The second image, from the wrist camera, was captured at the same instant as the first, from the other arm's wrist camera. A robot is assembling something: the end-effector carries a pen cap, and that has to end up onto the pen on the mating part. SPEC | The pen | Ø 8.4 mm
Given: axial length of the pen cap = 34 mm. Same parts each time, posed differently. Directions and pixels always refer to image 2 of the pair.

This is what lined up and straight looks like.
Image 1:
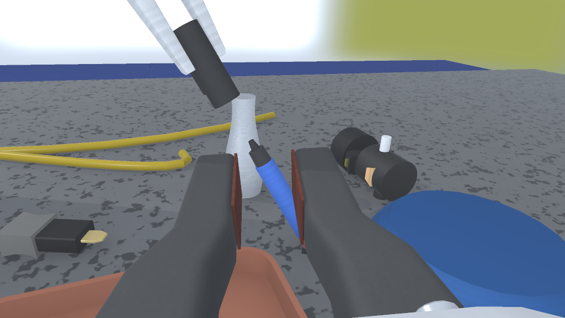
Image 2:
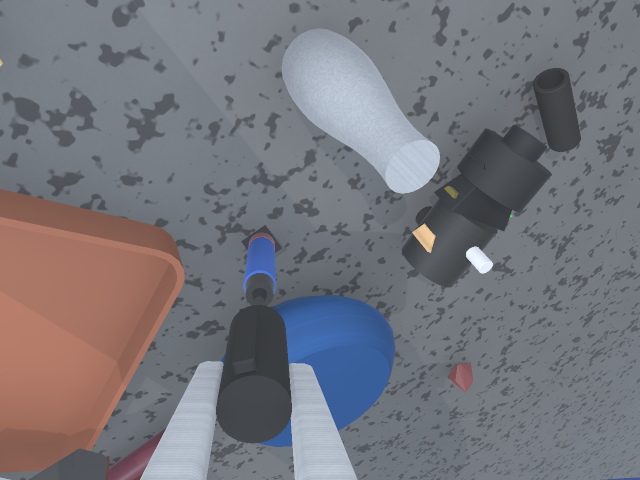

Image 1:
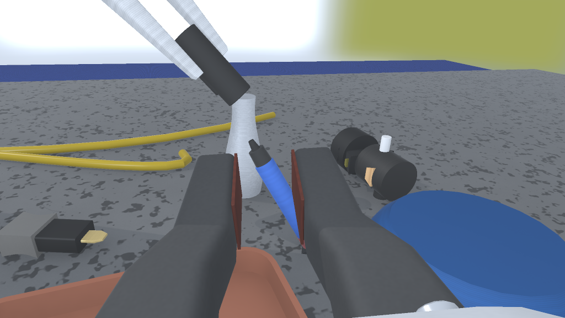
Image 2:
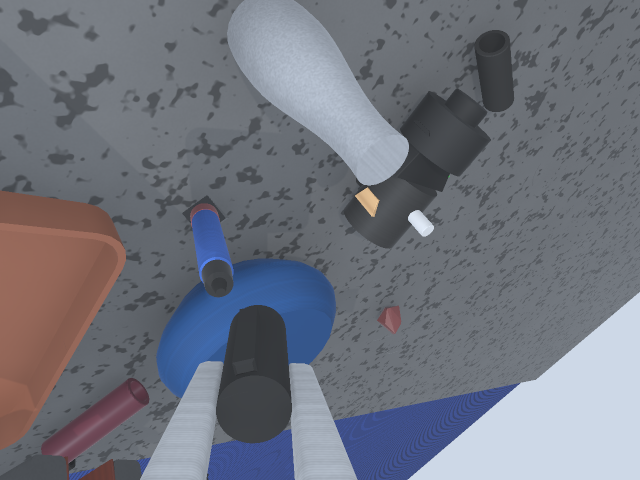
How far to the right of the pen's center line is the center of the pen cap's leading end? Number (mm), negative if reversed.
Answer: 6.3

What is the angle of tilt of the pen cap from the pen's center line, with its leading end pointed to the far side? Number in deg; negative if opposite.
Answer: 10

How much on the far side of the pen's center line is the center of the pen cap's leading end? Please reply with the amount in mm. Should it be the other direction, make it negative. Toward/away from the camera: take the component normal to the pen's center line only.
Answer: 2.2
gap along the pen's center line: 19.0 mm

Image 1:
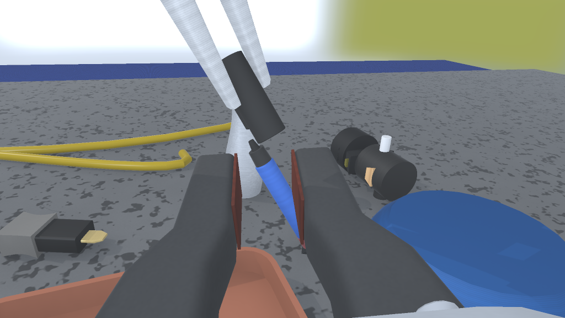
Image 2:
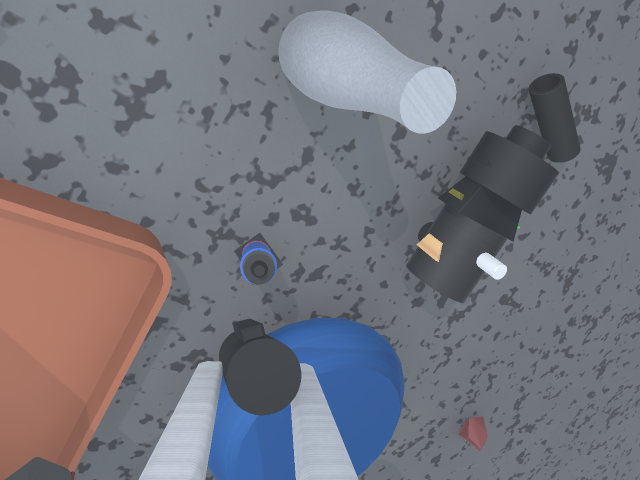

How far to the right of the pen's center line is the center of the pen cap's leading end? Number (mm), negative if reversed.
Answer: -3.0

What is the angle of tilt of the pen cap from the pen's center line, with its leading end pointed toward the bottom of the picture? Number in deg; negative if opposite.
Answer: 8

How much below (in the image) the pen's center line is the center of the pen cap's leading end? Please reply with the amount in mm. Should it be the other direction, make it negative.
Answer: 19.7
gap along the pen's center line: 1.2 mm

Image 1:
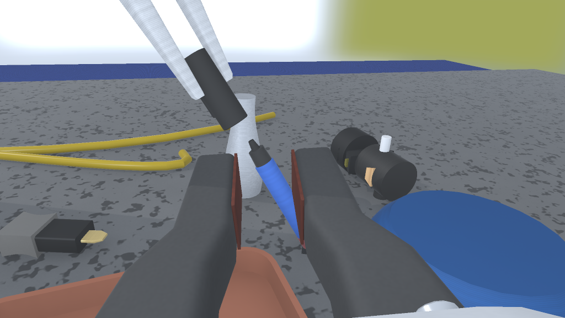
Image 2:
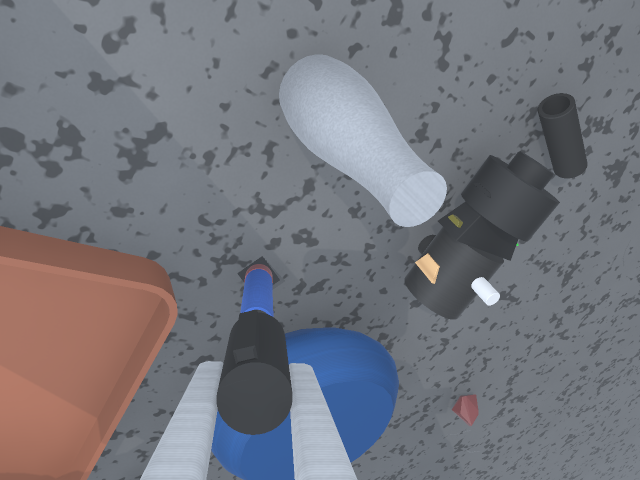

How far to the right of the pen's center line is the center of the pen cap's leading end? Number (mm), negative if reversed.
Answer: 0.5

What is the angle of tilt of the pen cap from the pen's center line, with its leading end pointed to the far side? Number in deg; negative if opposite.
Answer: 5

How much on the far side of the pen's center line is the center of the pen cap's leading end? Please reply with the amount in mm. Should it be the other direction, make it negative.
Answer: -4.2
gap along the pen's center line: 9.6 mm

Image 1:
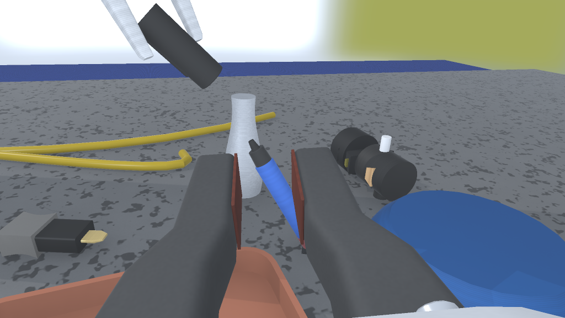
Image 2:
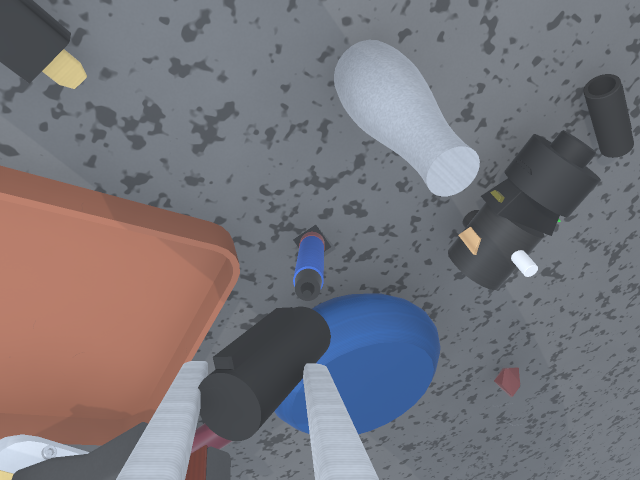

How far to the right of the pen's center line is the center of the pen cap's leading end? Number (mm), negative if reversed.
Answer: 0.5

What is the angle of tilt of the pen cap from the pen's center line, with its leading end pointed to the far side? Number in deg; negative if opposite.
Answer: -3

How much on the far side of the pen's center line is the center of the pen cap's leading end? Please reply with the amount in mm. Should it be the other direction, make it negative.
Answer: -1.7
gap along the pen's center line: 31.8 mm
